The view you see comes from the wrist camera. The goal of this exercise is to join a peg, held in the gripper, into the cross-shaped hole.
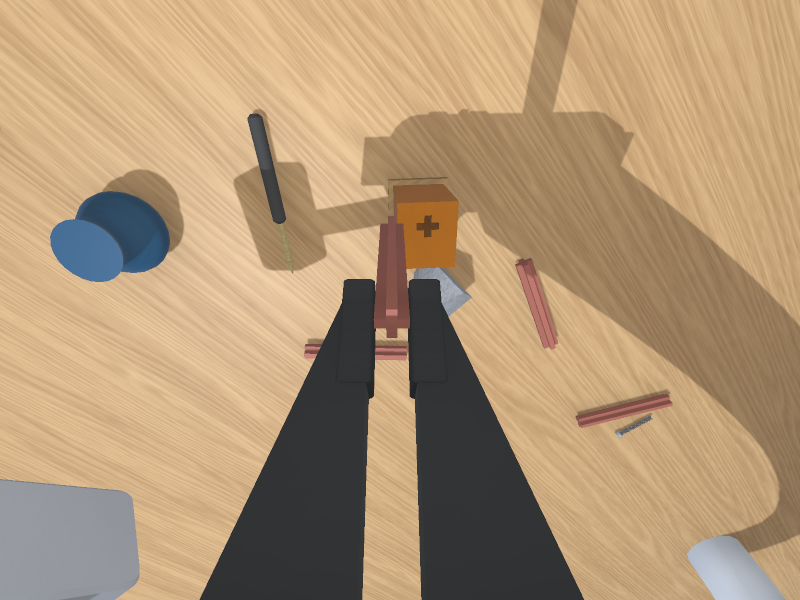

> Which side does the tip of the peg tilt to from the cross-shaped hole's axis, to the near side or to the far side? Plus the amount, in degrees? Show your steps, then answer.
If it were straight, the peg would be seen about 16° from end-on
It's seen about 22° from end-on
Its tail end leans 22 - 16 = 6° to the far side, so its tip points to the near side
Answer: 6° to the near side
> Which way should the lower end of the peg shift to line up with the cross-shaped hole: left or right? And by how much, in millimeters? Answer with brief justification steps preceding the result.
Tip at [391, 227], cross-shaped hole at [427, 226]
Gap along the axis ≈ 8.1 mm
Pushed straight in, it lands at [391, 222]
Its miss has a component of 33.9 px left
Scale that way ≈ 2.12 px/mm
Offset = 33.9 / 2.12 = 16.0 mm
Answer: 16.0 mm right
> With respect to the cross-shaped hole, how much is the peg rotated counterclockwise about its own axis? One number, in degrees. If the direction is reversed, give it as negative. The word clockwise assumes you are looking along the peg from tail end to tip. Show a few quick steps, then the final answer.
Across its tip, its midline runs from [380, 227] to [403, 227]
Matched to the cross-shaped hole, that would run from [380, 227] to [403, 226]
So it's rolled about 2° clockwise
Answer: -2
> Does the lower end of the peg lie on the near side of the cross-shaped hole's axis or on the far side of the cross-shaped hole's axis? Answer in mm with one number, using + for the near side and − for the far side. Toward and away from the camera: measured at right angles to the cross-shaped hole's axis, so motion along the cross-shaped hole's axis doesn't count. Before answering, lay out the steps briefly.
Tip at [391, 227], cross-shaped hole at [427, 226]
Gap along the axis ≈ 8.1 mm
Pushed straight in, it lands at [391, 222]
Its miss has a component of 15.3 px to the near side
Scale that way ≈ 2.06 px/mm
Offset = 15.3 / 2.06 = 7.4 mm
Answer: 7.4
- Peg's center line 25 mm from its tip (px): [391, 251]
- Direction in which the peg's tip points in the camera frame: [0.00, -0.56, 0.83]
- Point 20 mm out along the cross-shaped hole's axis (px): [433, 239]
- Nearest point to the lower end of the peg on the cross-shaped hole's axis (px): [430, 231]
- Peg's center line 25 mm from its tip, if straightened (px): [394, 245]
